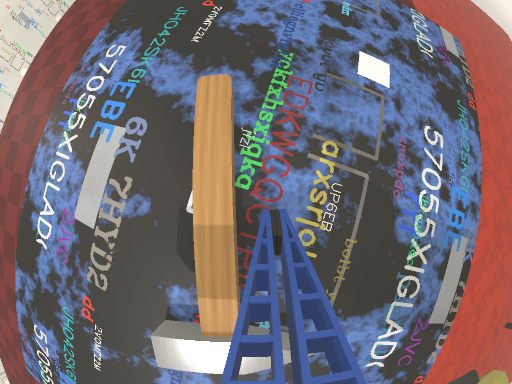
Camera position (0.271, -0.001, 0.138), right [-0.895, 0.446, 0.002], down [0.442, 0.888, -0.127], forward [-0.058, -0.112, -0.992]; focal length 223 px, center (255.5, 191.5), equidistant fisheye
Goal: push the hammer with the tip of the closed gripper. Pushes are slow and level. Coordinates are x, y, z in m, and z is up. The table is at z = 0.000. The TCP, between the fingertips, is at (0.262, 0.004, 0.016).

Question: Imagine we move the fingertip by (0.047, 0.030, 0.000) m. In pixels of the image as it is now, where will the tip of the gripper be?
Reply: (222, 301)

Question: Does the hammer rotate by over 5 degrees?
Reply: Yes
